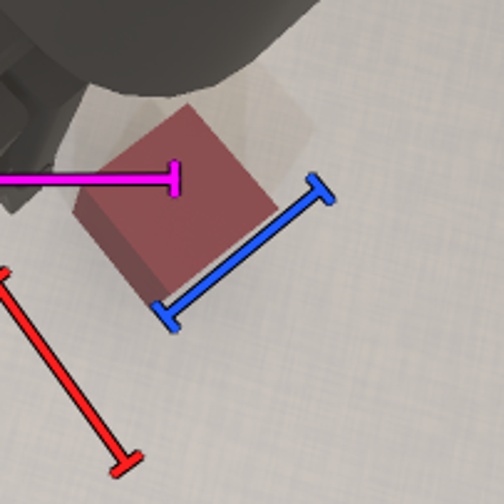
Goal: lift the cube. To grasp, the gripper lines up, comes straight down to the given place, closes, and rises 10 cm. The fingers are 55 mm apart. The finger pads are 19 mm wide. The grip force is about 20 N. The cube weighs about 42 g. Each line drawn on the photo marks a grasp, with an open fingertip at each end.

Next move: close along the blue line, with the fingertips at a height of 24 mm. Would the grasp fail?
No.
